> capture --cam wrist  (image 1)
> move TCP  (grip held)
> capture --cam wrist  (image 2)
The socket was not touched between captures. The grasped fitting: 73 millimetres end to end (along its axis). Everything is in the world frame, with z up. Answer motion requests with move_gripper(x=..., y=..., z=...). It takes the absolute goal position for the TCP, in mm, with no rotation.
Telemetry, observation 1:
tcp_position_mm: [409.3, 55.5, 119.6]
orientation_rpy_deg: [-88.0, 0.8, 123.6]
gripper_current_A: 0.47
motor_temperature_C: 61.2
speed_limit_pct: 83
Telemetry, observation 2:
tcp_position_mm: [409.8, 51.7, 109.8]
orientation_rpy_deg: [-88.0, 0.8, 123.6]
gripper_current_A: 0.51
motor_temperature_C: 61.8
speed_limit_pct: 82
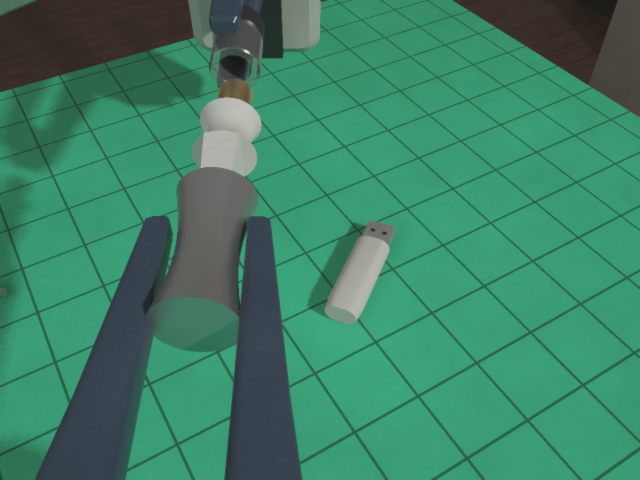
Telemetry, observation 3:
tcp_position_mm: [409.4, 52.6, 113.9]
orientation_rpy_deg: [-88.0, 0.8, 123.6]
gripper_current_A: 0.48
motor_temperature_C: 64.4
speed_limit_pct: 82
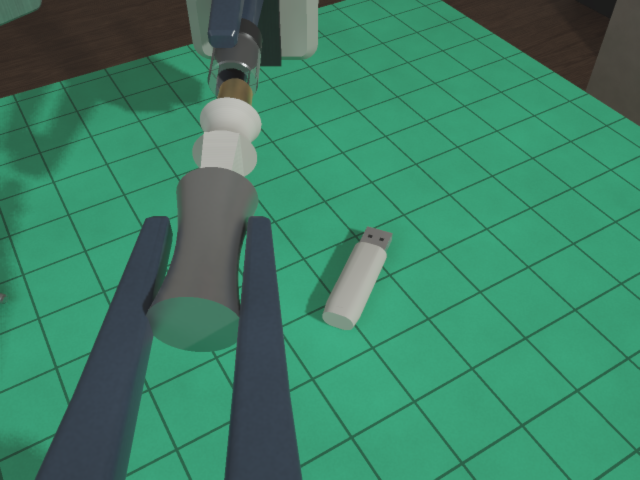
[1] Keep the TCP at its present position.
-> move_gripper(x=409.4, y=52.6, z=113.9)
